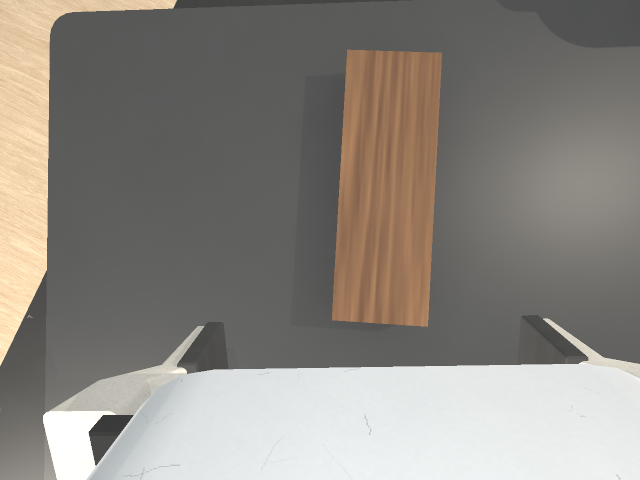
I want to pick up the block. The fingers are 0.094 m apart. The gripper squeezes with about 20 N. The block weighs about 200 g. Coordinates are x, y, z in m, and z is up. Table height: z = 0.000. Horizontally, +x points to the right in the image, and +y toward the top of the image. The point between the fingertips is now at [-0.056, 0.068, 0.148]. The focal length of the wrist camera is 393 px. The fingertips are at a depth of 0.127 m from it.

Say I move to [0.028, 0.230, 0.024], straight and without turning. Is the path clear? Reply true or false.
false
